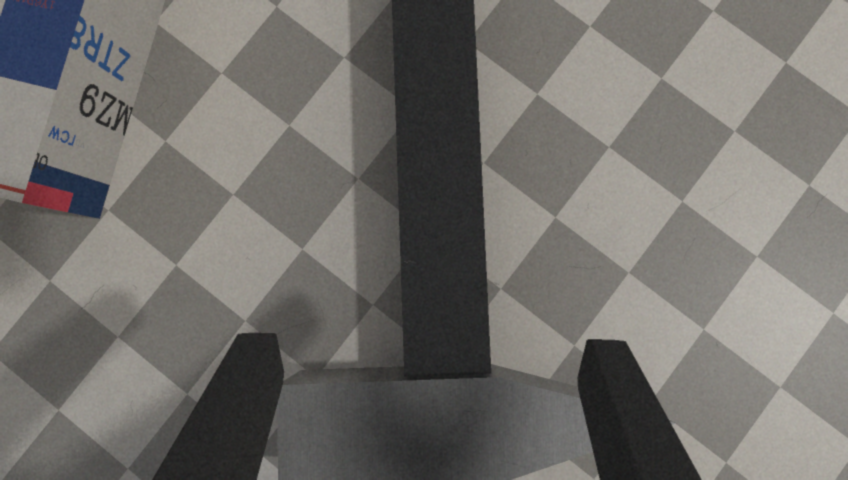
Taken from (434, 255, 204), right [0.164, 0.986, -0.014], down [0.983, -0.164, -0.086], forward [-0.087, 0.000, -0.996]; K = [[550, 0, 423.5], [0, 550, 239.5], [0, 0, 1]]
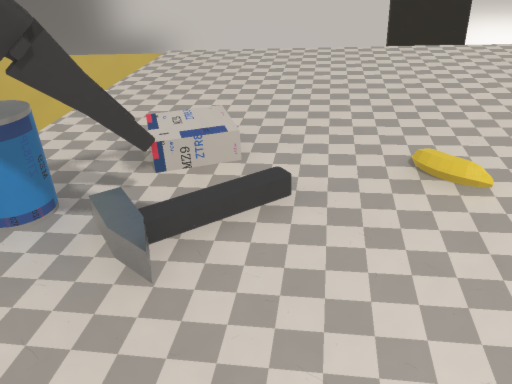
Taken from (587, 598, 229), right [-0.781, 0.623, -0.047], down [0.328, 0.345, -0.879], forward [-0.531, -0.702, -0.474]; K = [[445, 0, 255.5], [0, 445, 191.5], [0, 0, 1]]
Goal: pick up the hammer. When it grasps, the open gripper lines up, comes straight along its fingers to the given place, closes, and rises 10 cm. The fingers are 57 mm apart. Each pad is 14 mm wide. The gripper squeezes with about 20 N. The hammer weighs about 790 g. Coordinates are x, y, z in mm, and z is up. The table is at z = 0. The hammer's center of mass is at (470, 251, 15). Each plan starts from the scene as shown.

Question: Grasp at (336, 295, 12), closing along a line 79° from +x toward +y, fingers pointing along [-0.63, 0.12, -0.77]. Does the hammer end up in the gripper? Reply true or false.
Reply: false

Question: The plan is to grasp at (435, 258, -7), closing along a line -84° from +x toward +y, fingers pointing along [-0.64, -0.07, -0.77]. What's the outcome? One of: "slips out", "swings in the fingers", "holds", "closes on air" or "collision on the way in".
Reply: collision on the way in
